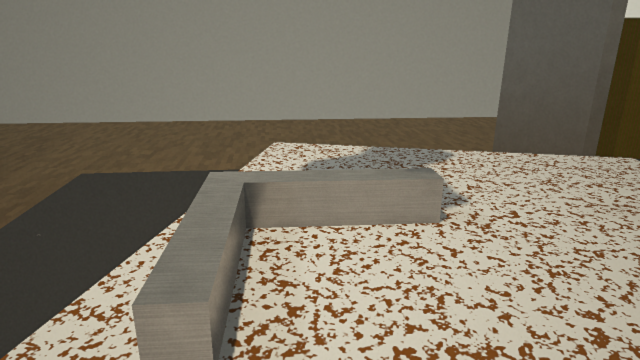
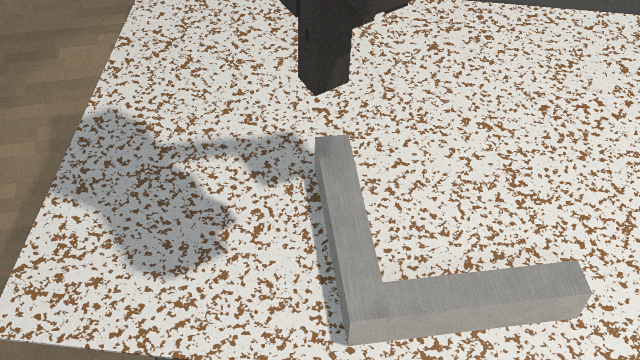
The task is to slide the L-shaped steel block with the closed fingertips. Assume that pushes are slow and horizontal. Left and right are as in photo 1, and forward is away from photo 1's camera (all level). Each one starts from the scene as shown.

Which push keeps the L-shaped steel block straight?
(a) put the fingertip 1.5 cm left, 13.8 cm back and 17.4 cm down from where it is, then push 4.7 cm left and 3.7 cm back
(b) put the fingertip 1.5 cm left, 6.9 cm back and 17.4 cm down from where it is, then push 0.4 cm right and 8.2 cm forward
(b)

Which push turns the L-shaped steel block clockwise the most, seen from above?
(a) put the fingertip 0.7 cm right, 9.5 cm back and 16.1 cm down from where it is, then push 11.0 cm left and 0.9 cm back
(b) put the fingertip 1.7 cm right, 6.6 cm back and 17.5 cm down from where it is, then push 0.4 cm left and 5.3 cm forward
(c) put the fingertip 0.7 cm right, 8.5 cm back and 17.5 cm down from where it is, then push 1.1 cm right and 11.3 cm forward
(a)

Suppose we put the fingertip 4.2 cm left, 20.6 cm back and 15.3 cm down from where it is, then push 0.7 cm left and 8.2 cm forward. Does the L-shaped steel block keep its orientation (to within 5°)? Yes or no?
No

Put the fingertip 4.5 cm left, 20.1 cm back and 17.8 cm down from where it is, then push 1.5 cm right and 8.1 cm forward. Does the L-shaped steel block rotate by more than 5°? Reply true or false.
false

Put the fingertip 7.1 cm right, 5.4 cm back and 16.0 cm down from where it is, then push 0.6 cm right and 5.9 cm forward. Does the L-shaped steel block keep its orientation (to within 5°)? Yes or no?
No

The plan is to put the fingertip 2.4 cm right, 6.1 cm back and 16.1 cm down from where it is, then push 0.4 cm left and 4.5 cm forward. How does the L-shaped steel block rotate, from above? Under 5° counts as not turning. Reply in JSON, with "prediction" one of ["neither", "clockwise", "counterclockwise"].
{"prediction": "counterclockwise"}
